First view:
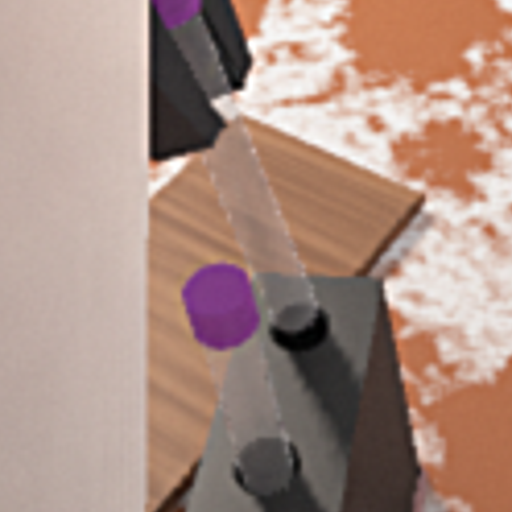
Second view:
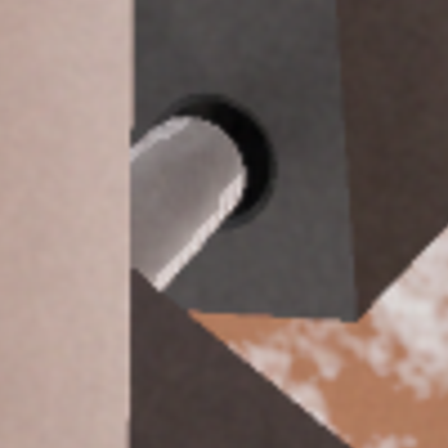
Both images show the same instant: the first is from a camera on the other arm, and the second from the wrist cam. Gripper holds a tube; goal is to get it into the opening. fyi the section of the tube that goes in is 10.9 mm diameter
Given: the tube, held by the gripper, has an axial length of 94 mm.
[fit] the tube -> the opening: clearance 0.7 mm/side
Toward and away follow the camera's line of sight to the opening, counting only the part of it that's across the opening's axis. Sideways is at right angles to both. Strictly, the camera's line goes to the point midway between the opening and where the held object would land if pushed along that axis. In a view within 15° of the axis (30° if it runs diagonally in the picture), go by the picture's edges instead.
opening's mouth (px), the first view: (300, 327)
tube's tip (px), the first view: (295, 314)
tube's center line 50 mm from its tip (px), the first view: (225, 145)
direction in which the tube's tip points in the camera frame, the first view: [0.33, 0.83, 0.44]
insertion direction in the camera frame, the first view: [0.21, 0.84, 0.51]
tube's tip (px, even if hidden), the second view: (192, 169)
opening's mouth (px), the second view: (210, 162)
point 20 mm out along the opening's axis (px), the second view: (123, 216)
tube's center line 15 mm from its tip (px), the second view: (146, 213)
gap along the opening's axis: 4.7 mm
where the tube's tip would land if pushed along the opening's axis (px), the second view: (211, 158)
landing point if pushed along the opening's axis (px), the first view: (299, 329)
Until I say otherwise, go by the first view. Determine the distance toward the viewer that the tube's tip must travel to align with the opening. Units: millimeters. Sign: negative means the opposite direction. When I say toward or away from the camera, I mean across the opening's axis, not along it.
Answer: -0.4
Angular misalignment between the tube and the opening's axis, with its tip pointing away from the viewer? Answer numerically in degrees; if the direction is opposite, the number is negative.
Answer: -3.9
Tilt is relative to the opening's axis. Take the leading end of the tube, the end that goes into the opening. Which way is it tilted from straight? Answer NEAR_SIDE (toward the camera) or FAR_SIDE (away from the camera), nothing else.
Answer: NEAR_SIDE
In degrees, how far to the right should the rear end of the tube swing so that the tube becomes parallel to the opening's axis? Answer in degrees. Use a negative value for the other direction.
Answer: 6.6
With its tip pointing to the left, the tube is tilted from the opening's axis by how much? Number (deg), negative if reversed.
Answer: -6.6
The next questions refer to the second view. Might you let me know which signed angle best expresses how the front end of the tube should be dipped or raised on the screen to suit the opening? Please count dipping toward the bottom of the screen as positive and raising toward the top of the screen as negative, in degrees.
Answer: +4.8°
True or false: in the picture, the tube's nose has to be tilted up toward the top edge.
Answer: False
